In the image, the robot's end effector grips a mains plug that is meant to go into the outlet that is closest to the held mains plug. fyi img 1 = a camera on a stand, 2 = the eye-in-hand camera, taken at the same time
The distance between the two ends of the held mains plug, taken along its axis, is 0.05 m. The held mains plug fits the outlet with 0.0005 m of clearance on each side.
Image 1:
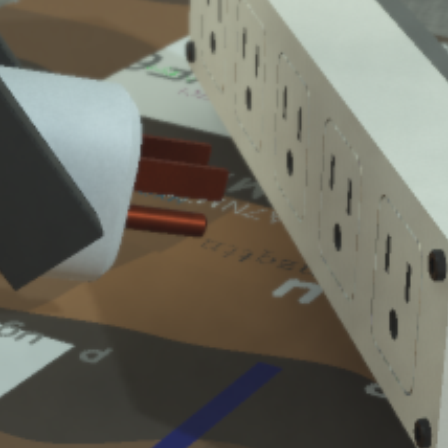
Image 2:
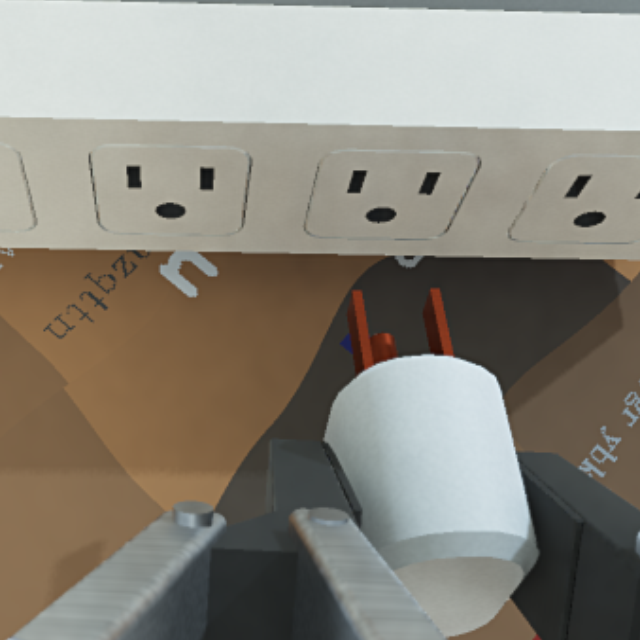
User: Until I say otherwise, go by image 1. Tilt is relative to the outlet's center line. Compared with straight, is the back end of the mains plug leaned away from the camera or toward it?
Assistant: Toward the camera
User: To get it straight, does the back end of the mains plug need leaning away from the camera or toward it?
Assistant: Away from the camera
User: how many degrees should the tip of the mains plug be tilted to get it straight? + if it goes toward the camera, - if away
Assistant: +7°
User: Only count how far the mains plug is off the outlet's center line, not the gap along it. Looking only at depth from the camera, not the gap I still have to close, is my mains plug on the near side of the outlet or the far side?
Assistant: It's on the far side.
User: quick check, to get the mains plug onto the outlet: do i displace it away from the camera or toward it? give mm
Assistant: toward the camera, 0.8 mm
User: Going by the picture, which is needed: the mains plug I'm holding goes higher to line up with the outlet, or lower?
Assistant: lower
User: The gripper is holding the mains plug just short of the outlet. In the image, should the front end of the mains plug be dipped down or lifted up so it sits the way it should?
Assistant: up
